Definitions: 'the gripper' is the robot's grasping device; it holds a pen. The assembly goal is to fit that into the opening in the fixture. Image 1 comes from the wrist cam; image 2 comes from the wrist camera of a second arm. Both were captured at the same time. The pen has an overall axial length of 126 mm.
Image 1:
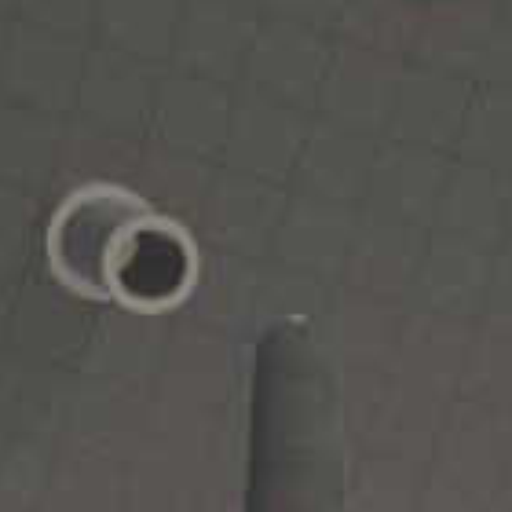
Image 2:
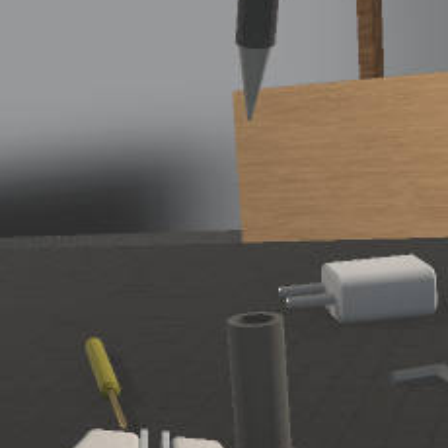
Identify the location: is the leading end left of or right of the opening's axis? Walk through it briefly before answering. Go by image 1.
Leading end at (296, 318), opening at (151, 264)
Gap along the axis ≈ 43.4 mm
Pushed straight in, it lands at (204, 277)
Its miss has a component of 53.1 px right
Scale that way ≈ 7.66 px/mm
Offset = 53.1 / 7.66 = 6.9 mm
Answer: right
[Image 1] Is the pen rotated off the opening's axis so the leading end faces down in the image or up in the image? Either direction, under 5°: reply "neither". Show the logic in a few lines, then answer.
Leading end at (296, 318)
50 mm back along its center line: (296, 469)
If it were straight, that would be at (456, 388)
The difference has a component of 78.3 px down in the image
At about 11.67 px/mm, that's 78.3 / 11.67 = 6.7 mm
Its rear end leans asin(6.7 / 50) = 8° that way, so its leading end points up in the image
Answer: up
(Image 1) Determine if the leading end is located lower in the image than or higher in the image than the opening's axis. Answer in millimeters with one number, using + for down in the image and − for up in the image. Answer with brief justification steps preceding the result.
Leading end at (296, 318), opening at (151, 264)
Gap along the axis ≈ 43.4 mm
Pushed straight in, it lands at (204, 277)
Its miss has a component of 14.2 px down in the image
Scale that way ≈ 7.85 px/mm
Offset = 14.2 / 7.85 = 1.8 mm
Answer: 1.8
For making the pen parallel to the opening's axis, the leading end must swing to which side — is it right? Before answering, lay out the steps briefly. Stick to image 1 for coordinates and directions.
Leading end at (296, 318)
50 mm back along its center line: (296, 469)
If it were straight, that would be at (456, 388)
The difference has a component of 150.8 px left
At about 11.32 px/mm, that's 150.8 / 11.32 = 13.3 mm
Its rear end leans asin(13.3 / 50) = 15° that way, so its leading end points right
Answer: no
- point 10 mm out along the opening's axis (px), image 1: (168, 272)
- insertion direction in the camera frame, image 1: [-0.24, -0.20, 0.95]
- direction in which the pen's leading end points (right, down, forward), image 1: [0.03, -0.34, 0.94]
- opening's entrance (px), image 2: (254, 319)
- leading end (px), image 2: (249, 120)
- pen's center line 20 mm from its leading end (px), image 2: (256, 28)
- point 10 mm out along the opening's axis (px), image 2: (251, 275)
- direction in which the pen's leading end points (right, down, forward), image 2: [0.00, 0.85, 0.52]
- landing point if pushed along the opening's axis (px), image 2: (262, 311)
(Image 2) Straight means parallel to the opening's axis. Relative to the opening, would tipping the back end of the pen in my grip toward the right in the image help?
No
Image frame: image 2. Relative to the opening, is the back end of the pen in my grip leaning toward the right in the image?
Yes
